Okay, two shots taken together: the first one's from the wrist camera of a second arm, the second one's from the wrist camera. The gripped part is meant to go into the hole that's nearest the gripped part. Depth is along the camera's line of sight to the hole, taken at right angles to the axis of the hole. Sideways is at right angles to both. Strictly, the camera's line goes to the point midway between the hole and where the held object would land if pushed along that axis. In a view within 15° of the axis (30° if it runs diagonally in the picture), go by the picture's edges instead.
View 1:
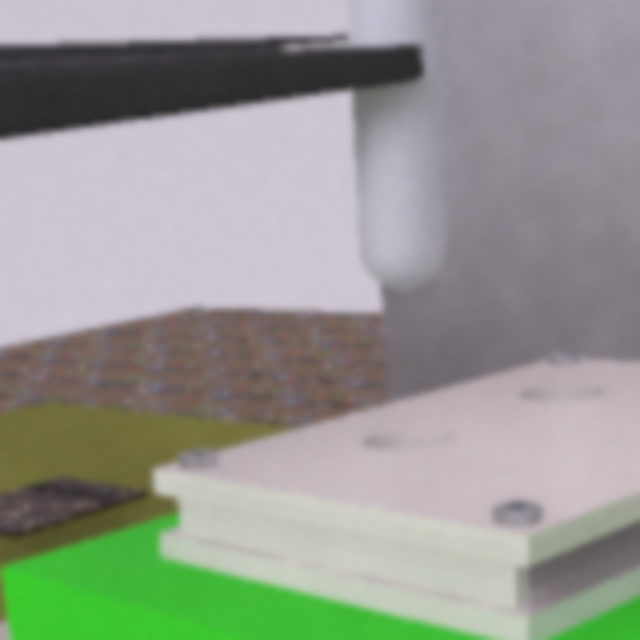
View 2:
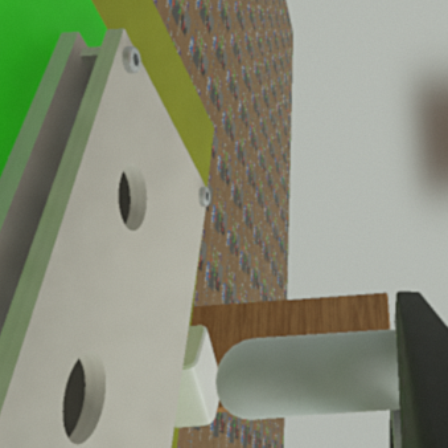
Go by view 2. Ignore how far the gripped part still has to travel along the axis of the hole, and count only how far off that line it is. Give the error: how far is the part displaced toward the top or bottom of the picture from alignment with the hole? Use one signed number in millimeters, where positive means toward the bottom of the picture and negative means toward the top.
-1.1 mm
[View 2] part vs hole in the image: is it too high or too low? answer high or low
high
